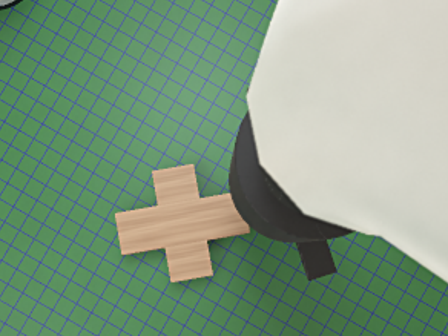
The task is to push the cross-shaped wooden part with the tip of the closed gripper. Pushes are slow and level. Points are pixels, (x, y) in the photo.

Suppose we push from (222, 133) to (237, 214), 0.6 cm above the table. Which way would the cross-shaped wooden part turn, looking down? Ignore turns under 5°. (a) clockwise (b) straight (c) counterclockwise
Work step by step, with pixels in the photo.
In the photo, it goes mostly down.
The center of mass is at (182, 223).
The push's line passes right of the center of mass.
Pushing down, right of the center of mass, turns it clockwise.
Answer: a
